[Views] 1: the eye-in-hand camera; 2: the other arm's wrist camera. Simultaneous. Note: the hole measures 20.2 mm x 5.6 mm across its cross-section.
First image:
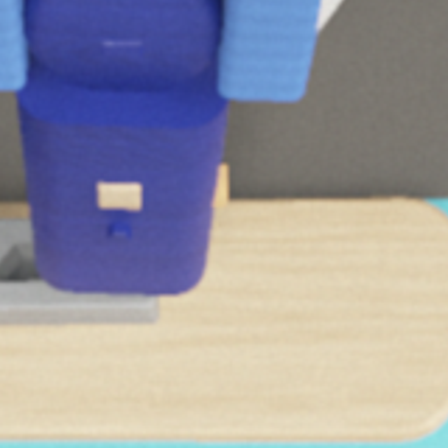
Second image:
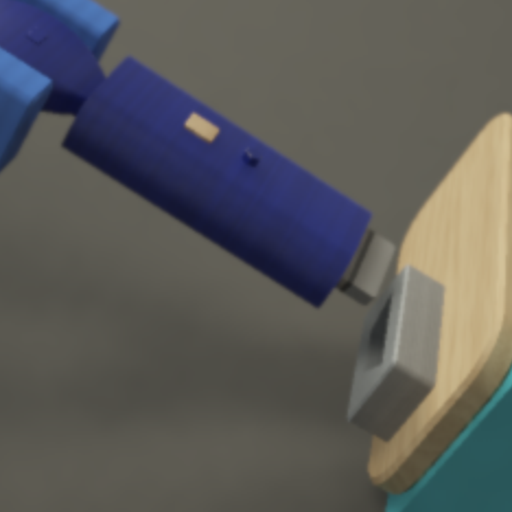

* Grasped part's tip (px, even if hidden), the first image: (121, 275)
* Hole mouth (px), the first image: (55, 261)
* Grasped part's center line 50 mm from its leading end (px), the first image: (122, 75)
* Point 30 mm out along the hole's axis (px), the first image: (14, 162)
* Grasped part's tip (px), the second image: (379, 281)
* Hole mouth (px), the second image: (377, 338)
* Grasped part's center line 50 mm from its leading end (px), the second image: (92, 97)
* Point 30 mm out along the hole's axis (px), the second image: (201, 234)
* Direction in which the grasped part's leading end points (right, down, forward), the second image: [0.83, 0.53, 0.16]
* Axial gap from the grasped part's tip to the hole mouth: 0.0027 m
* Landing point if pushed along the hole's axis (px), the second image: (393, 290)
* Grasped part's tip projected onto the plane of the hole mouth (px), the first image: (123, 283)
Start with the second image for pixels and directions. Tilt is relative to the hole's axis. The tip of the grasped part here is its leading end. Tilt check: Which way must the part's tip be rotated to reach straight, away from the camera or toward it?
The tip must be rotated 7° away from the camera.
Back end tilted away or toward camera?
away
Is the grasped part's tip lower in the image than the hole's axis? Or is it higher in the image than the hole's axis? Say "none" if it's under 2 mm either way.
Higher
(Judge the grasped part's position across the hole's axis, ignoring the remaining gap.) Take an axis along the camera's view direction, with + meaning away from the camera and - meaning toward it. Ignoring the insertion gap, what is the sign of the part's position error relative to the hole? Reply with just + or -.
+
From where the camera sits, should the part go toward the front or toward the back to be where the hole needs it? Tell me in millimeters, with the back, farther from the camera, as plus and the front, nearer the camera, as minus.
-6.6 mm
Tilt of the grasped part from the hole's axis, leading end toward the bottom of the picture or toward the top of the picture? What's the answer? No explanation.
Down
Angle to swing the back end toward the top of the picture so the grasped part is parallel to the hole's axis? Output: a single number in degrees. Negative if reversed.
-2
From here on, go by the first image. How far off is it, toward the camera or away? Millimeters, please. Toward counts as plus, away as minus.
+6.3 mm
